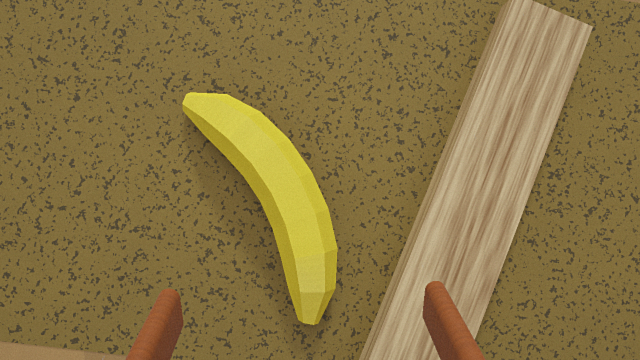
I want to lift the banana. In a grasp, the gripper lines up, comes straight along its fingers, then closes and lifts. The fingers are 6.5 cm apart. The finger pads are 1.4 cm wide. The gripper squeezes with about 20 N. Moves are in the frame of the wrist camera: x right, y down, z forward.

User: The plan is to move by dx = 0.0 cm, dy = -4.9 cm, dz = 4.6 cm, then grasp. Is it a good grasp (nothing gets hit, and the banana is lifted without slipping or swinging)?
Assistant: No

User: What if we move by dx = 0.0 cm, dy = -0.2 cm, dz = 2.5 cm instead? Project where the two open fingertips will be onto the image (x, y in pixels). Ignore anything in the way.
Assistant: (207, 280) and (404, 275)

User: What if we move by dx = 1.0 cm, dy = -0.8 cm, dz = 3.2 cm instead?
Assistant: (241, 257) and (428, 253)
